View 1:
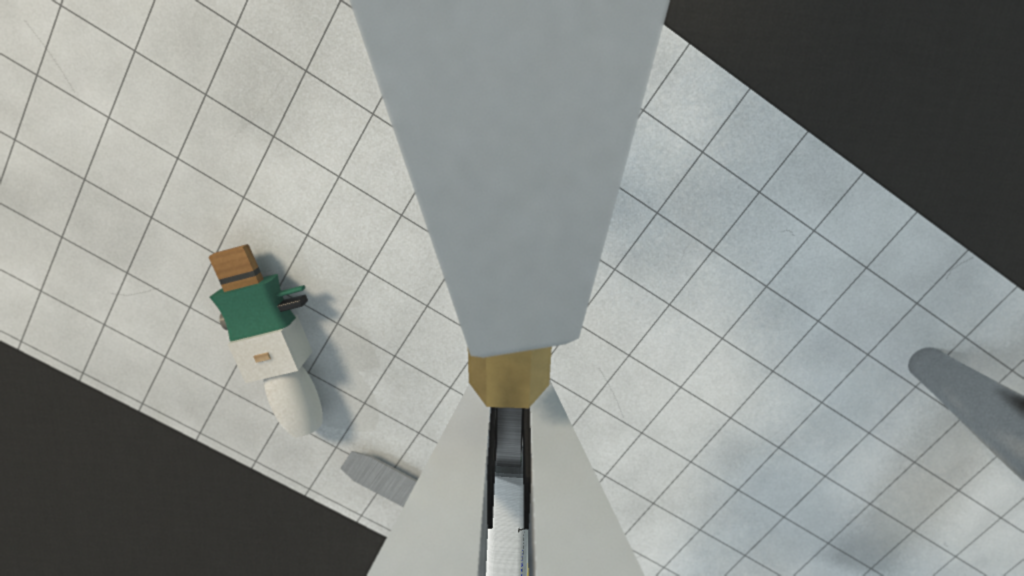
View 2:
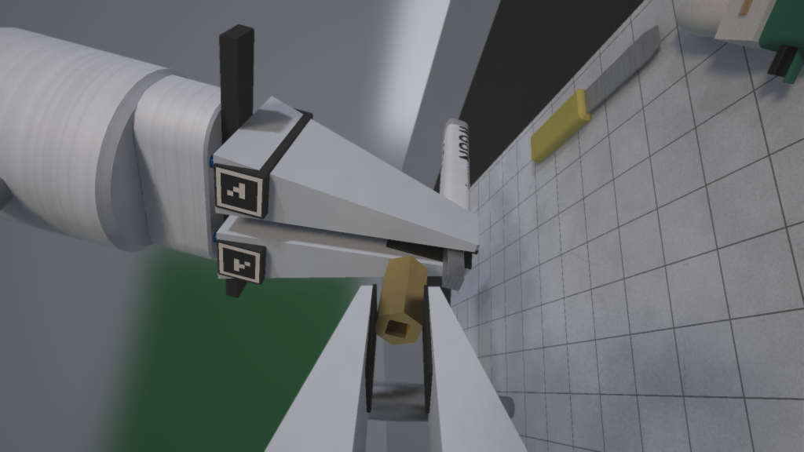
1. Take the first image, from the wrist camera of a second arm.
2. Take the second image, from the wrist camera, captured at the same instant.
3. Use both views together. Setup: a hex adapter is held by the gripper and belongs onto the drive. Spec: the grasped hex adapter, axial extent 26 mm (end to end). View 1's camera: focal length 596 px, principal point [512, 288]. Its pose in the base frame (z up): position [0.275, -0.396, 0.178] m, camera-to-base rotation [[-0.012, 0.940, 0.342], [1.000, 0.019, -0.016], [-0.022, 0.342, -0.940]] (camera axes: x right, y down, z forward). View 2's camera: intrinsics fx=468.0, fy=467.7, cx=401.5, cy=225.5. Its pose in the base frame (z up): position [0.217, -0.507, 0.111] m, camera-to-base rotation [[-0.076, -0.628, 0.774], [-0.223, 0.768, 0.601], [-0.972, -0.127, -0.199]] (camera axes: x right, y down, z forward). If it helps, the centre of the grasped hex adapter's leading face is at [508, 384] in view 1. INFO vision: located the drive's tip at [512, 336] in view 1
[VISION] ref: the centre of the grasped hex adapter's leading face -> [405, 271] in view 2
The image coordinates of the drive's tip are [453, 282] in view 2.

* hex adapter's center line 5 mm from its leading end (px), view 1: [509, 364]
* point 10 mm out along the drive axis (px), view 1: [513, 296]
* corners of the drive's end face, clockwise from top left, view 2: [447, 274], [464, 278], [458, 291], [441, 286]
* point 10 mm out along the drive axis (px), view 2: [452, 304]
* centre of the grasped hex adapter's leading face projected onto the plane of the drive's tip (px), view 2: [406, 271]
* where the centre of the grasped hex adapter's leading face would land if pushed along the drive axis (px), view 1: [508, 385]
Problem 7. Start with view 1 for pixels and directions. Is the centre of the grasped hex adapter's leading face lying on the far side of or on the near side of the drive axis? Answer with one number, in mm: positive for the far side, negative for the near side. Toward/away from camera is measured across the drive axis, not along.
-16.9
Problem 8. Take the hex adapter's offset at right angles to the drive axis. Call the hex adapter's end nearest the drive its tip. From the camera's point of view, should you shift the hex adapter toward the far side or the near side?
The far side
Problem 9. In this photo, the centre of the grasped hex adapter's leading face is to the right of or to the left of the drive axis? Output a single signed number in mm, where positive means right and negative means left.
-0.4
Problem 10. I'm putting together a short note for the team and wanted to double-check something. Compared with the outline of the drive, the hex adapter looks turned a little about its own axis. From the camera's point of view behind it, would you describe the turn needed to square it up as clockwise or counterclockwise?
Clockwise
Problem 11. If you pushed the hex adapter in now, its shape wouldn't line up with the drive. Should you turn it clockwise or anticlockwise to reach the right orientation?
Turn it clockwise.
